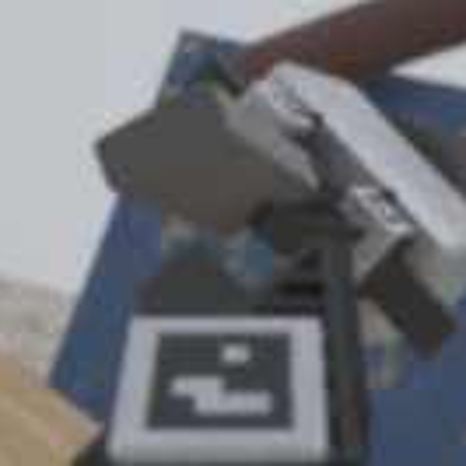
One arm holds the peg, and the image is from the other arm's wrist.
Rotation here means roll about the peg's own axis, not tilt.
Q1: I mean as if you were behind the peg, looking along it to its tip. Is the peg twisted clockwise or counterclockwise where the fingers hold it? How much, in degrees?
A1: counterclockwise, 17 degrees
